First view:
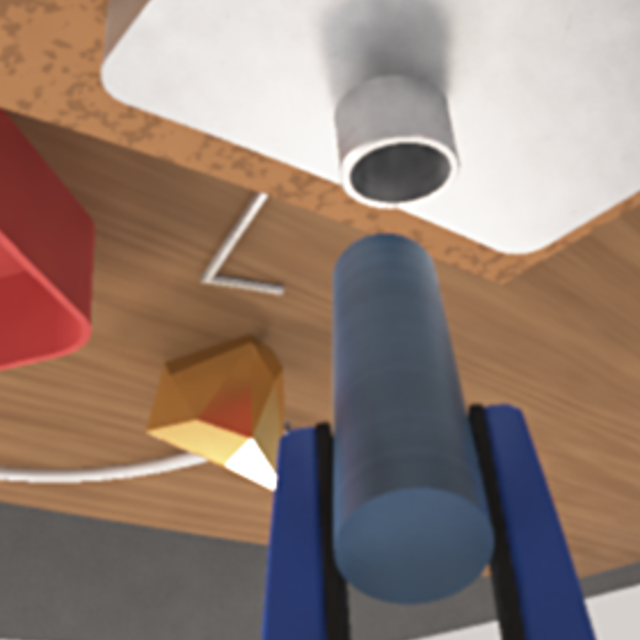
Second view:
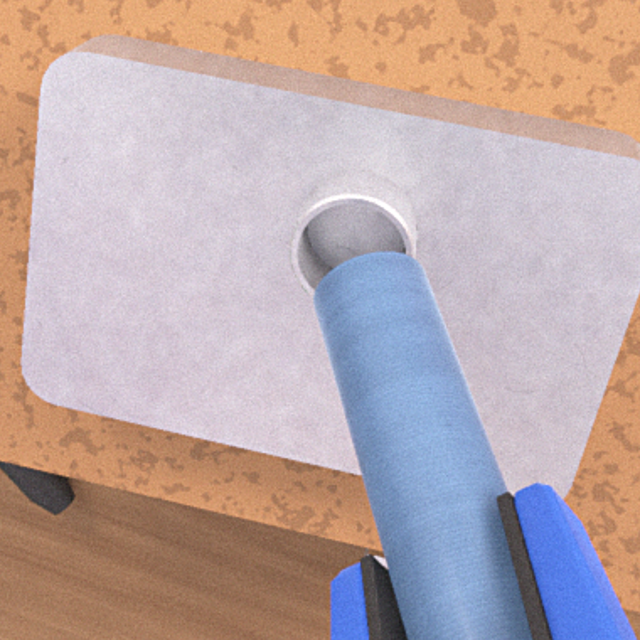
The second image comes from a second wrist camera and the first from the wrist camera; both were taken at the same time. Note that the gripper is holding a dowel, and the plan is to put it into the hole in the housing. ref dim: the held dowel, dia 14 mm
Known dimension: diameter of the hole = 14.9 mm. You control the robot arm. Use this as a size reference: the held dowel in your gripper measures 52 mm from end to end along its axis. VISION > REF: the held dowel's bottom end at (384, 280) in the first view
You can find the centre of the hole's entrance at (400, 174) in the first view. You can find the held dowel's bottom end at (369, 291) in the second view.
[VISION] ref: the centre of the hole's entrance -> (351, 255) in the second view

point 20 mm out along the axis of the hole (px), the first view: (418, 293)
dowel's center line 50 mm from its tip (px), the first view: (412, 534)
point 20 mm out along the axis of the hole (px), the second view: (338, 315)
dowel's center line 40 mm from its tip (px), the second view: (473, 604)
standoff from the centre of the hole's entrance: 17.4 mm
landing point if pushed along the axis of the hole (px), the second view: (377, 240)
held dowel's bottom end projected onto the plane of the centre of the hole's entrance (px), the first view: (371, 177)
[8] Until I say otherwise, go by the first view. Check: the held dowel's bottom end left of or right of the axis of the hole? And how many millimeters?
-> left, 4.2 mm
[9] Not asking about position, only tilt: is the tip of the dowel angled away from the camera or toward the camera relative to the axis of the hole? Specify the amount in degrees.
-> away, 33 degrees
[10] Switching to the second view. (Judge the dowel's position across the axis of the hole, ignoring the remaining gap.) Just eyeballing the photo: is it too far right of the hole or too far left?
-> It's too far right.
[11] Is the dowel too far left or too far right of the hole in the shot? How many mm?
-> Right, 3.2 mm
